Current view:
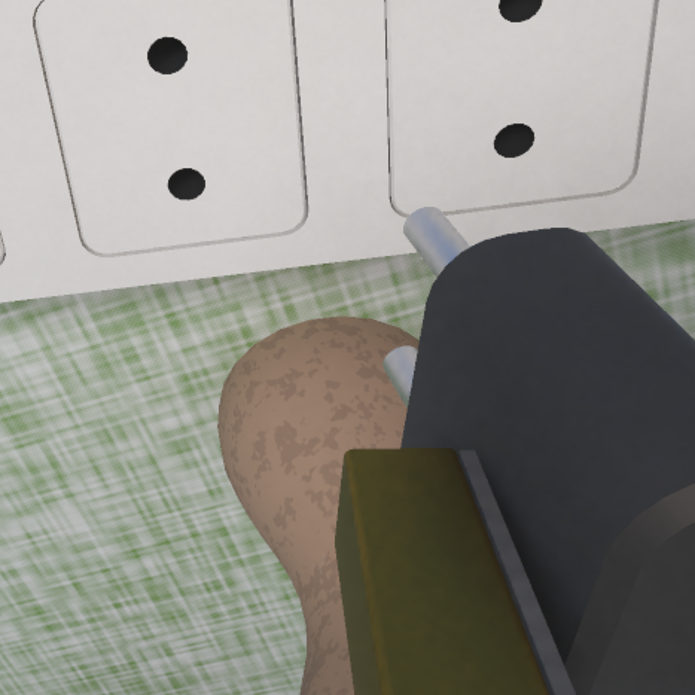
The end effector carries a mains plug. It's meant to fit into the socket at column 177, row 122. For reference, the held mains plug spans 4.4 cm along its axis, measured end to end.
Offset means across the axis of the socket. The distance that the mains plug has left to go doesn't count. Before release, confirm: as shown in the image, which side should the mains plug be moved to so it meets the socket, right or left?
Left
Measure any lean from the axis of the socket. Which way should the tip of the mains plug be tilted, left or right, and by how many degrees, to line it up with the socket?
Right, 9.9 degrees
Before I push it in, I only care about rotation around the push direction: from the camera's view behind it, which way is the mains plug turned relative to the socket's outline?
Clockwise
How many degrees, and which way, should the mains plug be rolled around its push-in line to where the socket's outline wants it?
6.9° counterclockwise.
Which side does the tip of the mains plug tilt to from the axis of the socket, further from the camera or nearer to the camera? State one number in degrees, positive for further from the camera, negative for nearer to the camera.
-5.2
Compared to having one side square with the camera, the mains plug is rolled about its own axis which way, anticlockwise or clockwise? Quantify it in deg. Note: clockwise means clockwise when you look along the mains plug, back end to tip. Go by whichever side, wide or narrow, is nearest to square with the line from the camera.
32.3° clockwise
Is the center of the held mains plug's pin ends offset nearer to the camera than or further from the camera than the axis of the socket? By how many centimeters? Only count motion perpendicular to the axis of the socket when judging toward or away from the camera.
1.4 cm further
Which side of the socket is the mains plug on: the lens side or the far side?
the far side
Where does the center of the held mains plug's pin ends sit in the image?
[409, 292]
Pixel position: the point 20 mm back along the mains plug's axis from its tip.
[505, 429]
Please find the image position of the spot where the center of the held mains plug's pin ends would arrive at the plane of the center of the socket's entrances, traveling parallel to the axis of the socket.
[358, 169]
